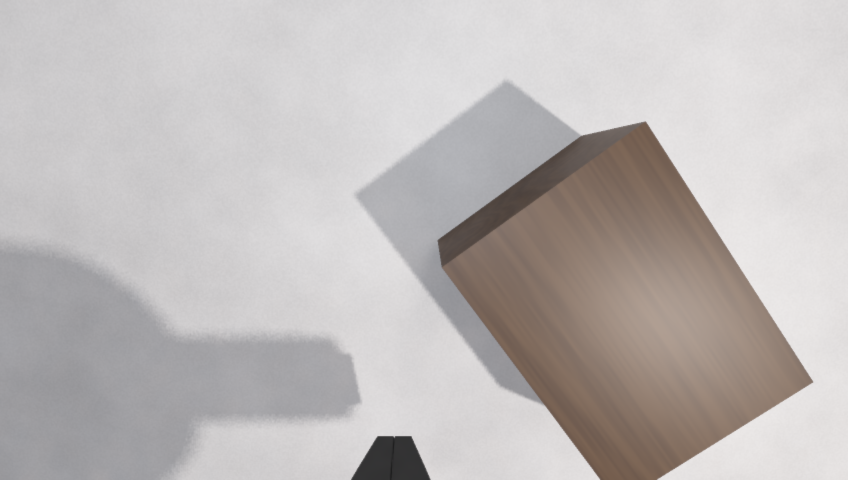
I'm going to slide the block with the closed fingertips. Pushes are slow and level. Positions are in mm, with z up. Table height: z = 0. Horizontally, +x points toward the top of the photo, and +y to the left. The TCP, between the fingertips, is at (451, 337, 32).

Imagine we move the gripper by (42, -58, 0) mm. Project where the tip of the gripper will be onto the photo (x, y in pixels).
(600, 320)

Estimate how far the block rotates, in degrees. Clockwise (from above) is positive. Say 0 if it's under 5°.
0

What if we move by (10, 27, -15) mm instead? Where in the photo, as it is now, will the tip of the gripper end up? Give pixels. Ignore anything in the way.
(315, 399)
